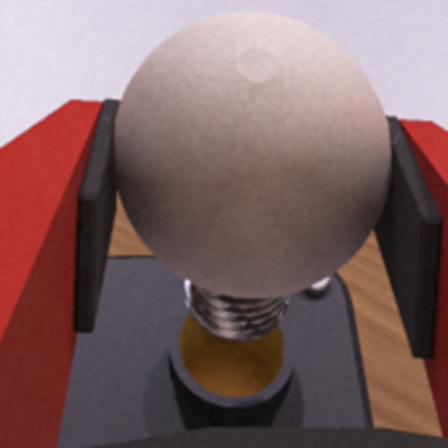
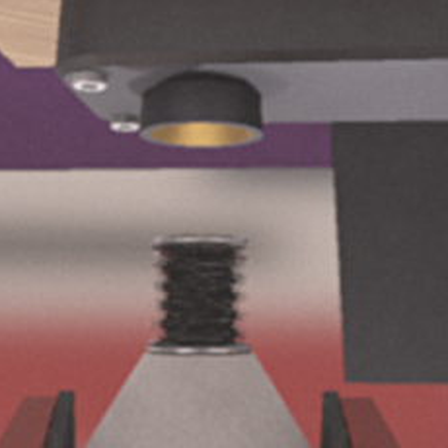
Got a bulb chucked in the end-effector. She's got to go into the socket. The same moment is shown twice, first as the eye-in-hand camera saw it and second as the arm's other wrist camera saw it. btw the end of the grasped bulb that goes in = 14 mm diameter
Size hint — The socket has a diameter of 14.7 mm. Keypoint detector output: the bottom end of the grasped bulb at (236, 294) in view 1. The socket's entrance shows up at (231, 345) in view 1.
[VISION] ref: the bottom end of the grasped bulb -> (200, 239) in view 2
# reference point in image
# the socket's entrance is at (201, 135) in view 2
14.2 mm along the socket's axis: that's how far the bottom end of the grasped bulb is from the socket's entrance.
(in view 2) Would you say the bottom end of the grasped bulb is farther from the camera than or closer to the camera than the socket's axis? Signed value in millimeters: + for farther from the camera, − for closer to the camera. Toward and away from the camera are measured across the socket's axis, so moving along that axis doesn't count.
-0.2
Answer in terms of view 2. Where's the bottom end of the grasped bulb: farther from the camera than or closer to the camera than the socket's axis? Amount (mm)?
Closer, 0.2 mm
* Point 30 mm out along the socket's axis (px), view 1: (242, 228)
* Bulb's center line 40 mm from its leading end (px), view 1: (253, 111)
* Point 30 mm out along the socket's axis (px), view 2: (198, 368)
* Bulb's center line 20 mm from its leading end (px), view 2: (198, 405)
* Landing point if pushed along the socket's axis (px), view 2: (201, 135)
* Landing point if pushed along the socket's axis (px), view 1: (231, 346)
